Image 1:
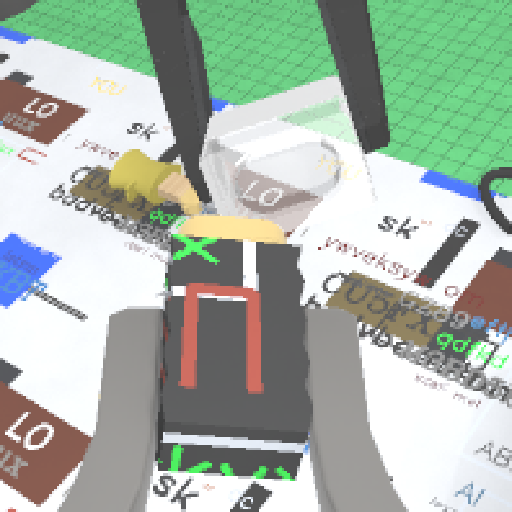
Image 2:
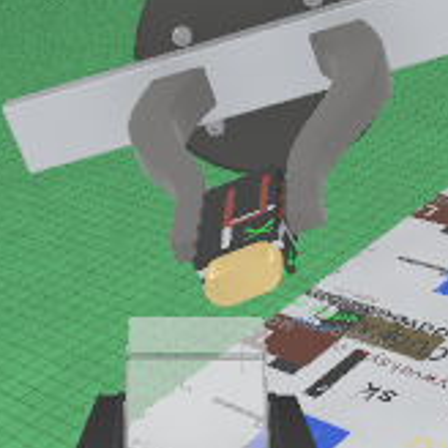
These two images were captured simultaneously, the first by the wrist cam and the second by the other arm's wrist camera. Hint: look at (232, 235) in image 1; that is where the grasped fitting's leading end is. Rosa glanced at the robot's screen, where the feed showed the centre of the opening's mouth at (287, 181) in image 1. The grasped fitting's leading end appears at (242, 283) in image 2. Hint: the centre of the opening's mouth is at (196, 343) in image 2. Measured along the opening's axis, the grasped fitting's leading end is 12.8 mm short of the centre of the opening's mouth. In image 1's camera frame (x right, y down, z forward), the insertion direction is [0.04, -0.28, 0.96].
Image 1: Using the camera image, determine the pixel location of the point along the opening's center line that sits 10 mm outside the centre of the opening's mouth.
(287, 205)

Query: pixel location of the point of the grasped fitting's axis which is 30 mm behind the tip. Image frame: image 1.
(232, 421)

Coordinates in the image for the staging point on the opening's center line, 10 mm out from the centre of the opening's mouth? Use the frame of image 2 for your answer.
(196, 294)

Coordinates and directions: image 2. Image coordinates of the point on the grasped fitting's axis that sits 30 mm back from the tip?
(250, 203)

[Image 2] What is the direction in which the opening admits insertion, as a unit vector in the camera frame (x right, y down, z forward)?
[0.00, 0.69, -0.73]

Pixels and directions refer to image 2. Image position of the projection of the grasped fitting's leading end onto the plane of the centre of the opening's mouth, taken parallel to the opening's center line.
(244, 345)

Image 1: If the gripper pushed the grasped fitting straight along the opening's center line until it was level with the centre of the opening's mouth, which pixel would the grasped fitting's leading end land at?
(236, 202)

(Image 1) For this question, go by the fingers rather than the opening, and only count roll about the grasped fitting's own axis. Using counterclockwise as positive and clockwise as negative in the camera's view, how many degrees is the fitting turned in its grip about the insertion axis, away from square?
-7°

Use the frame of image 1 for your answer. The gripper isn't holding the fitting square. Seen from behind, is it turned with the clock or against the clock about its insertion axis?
It's turned with the clock.

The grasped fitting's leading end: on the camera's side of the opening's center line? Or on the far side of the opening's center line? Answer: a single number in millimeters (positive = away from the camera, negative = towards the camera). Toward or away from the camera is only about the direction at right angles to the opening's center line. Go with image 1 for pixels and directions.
3.6

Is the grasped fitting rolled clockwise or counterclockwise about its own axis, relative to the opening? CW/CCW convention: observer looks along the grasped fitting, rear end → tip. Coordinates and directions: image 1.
clockwise

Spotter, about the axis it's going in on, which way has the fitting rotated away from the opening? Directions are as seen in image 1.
Clockwise

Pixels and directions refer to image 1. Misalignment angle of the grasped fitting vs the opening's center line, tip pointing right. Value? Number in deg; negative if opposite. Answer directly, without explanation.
-3

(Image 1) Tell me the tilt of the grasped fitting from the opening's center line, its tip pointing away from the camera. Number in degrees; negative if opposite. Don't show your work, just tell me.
-22

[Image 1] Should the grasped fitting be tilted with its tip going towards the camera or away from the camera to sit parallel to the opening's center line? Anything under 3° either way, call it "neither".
away

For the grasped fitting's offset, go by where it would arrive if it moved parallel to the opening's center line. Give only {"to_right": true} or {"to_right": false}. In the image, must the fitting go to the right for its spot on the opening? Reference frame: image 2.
{"to_right": false}

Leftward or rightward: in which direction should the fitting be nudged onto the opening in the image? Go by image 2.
Leftward

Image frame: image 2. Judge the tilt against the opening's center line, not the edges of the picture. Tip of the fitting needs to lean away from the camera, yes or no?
Yes

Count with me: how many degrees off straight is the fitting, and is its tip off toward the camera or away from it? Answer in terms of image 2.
21 degrees, toward the camera.
